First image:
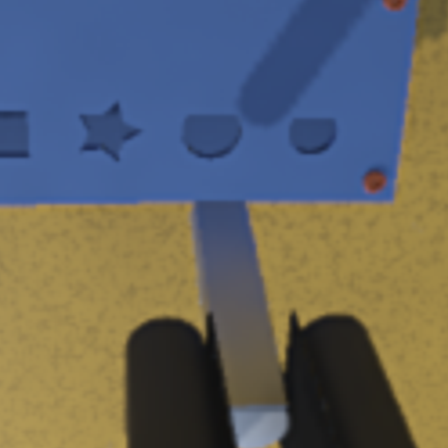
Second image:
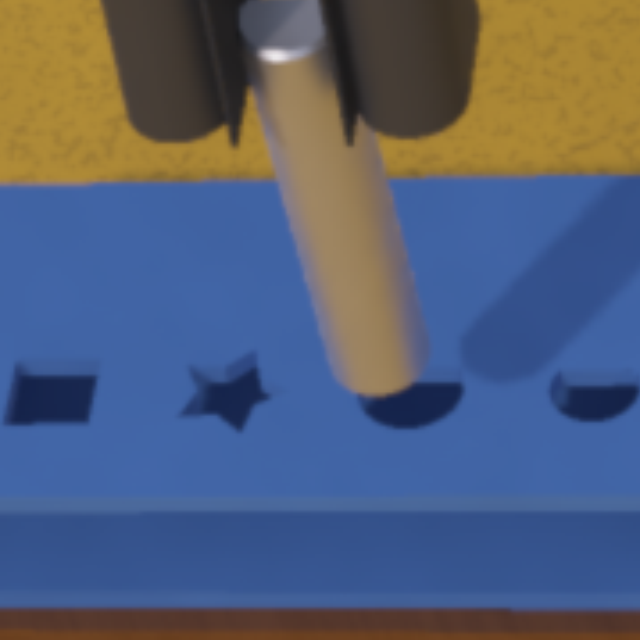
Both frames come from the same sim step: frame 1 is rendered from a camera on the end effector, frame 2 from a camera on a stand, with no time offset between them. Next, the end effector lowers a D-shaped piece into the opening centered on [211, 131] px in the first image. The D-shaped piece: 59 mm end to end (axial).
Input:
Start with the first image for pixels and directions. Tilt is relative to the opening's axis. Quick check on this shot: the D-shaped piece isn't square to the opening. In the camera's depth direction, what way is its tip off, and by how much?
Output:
Toward the camera, 4°
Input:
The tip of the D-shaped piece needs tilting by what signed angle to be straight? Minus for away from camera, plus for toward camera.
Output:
-4°
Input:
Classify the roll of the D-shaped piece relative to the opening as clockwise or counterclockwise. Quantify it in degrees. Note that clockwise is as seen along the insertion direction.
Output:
0°
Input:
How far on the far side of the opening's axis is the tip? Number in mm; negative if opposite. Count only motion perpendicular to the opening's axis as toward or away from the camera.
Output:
10.6
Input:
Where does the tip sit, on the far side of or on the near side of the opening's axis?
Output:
Far side
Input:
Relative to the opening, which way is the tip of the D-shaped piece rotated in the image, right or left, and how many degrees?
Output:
Right, 3 degrees
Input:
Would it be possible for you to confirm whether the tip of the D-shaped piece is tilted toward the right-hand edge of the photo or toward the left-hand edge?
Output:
It is tilted toward the right-hand edge.
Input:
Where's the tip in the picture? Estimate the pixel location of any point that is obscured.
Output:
(219, 213)
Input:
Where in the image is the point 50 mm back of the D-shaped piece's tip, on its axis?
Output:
(246, 382)
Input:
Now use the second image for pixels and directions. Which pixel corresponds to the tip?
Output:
(381, 358)
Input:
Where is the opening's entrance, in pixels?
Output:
(411, 389)
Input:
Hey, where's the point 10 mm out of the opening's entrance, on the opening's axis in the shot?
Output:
(400, 332)
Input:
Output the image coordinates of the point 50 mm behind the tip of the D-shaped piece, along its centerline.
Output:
(303, 73)
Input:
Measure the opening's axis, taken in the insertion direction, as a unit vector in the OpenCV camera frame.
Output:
[0.18, 0.72, 0.67]
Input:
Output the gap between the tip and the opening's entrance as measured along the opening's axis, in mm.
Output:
17.3 mm
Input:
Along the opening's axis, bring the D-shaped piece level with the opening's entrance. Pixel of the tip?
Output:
(400, 458)
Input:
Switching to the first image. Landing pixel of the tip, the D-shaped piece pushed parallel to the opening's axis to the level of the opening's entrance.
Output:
(209, 178)
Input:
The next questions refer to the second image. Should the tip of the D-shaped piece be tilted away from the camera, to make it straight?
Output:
No
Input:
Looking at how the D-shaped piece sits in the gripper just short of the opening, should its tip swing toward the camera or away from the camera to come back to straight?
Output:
Its tip should swing 4° toward the camera.
